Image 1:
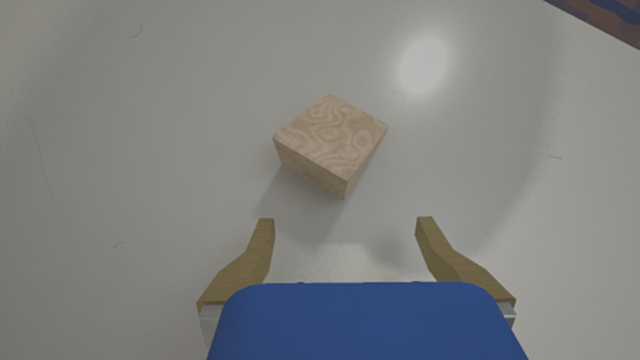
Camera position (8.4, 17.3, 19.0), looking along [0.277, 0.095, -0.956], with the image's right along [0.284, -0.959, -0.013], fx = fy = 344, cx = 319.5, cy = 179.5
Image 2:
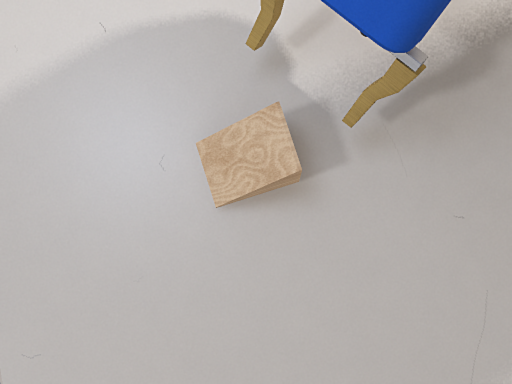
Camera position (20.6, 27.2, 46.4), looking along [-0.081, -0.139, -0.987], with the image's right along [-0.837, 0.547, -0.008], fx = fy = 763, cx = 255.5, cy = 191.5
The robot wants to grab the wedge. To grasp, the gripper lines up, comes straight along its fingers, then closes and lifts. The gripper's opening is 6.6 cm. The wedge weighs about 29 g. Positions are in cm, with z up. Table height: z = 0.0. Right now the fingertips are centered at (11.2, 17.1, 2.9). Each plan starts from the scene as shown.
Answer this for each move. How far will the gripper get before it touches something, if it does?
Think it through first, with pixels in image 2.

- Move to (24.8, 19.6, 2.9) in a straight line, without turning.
Path of the gripper's tip: (301, 82) to (127, 244)
Height above the table: 2.9 cm to 2.9 cm
After 3.6 cm, a finger hits the wedge at (298, 162).
Answer: About 3.6 cm

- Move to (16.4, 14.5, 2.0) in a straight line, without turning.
Path of the gripper's tip: (301, 82) to (204, 98)
Height above the table: 2.9 cm to 2.0 cm
After 3.4 cm, a finger hits the wedge at (285, 129).
Answer: About 3.4 cm
